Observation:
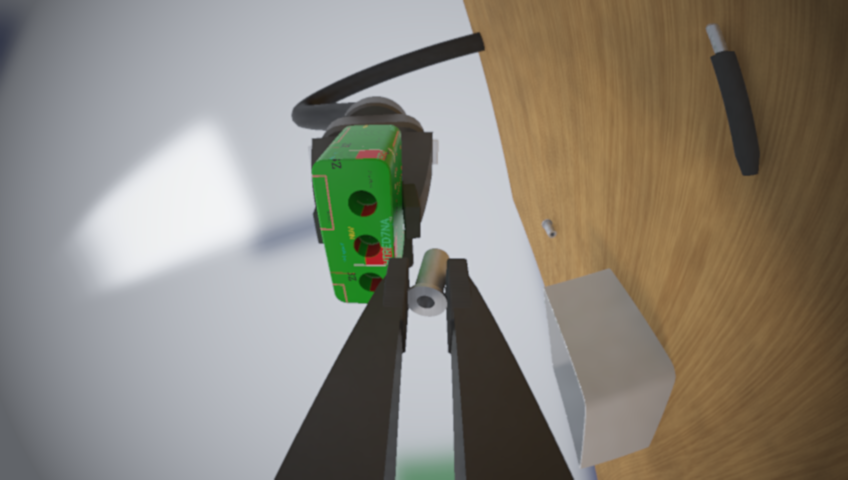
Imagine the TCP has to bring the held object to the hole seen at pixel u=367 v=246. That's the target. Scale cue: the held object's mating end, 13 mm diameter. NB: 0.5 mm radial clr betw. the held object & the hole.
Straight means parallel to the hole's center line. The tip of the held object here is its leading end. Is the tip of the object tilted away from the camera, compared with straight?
No
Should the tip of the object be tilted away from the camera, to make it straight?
Yes
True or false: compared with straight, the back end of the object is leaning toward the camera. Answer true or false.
false
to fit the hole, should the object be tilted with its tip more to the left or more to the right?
left
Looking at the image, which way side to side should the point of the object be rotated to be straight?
Left
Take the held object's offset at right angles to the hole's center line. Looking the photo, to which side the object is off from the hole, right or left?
Right
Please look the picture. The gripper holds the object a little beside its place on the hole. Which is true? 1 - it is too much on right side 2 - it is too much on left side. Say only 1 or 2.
1
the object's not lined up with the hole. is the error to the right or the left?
to the right
